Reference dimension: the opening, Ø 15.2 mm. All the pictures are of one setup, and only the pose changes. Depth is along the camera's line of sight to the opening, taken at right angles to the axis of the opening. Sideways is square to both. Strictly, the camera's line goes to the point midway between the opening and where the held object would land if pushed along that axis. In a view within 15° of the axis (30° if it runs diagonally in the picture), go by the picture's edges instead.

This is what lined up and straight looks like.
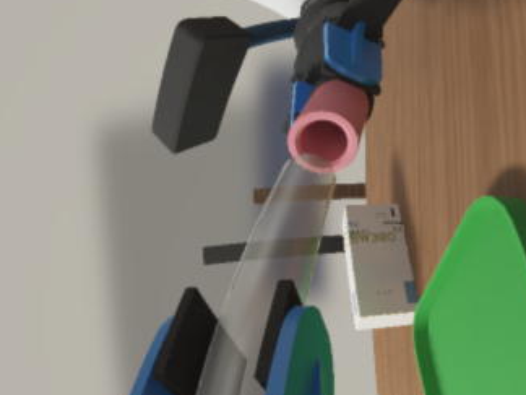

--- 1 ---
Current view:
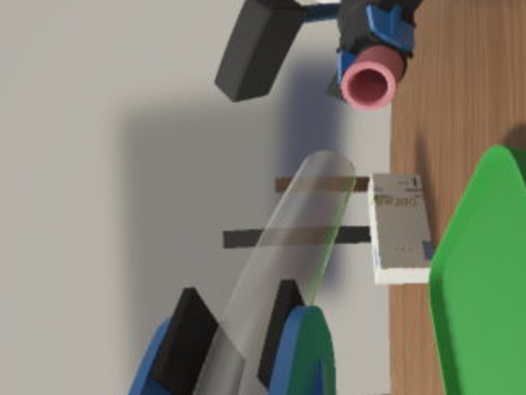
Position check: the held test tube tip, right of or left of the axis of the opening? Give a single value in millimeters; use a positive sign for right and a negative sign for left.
1.0

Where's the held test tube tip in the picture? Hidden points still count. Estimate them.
x=329, y=172

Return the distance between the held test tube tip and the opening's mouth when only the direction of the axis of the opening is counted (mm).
65.8 mm

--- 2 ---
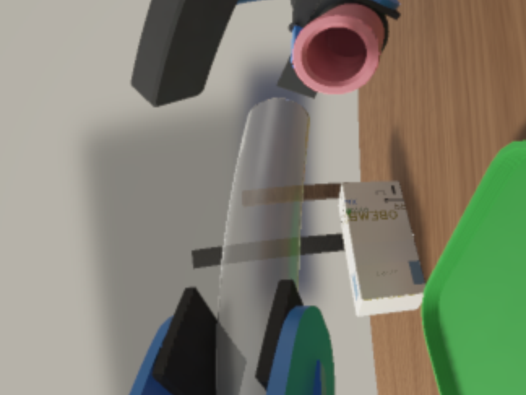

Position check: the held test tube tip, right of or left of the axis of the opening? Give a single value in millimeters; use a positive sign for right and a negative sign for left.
-2.8

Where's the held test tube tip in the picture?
x=279, y=118

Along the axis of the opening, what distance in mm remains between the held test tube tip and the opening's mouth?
Can't tell exactly when looking along the axis: roughly 12 to 23 mm. A side view would help.

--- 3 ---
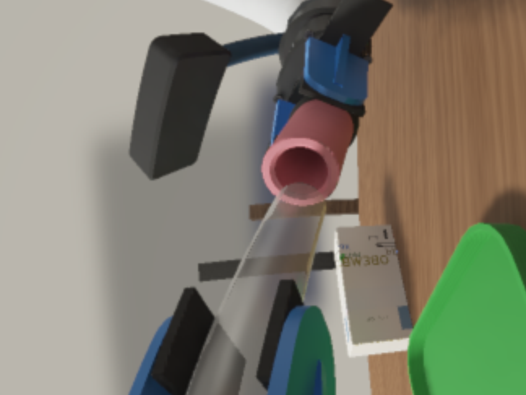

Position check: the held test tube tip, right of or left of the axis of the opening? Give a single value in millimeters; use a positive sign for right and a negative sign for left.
3.6

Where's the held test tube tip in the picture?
x=300, y=205

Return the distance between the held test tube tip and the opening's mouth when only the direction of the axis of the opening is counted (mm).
4.4 mm

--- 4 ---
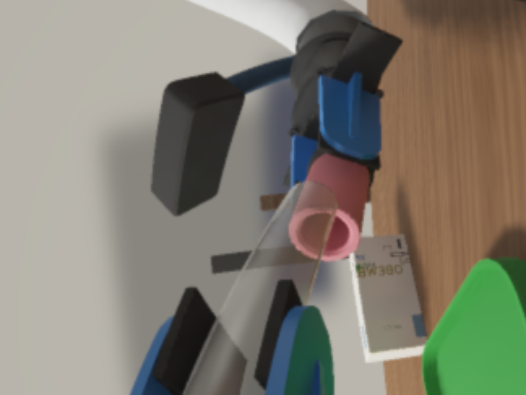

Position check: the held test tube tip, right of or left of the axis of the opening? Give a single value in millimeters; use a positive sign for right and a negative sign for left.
-5.9

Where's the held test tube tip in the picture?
x=312, y=204

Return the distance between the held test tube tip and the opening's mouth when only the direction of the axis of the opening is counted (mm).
1.7 mm
